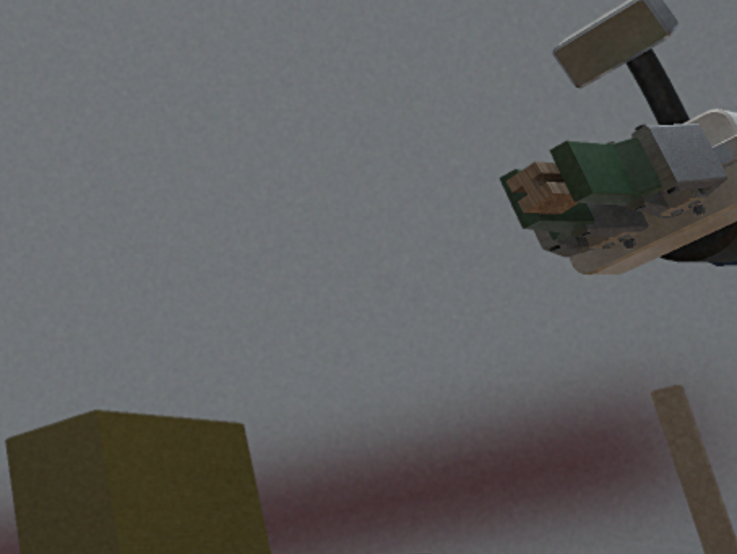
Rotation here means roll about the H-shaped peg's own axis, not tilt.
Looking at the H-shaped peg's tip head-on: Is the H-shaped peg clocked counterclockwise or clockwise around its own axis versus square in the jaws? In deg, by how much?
5 degrees counterclockwise
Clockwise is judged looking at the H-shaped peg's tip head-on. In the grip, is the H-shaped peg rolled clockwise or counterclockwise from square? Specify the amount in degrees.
5 degrees counterclockwise
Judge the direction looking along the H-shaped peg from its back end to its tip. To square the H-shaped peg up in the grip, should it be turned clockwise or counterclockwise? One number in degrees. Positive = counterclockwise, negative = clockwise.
5
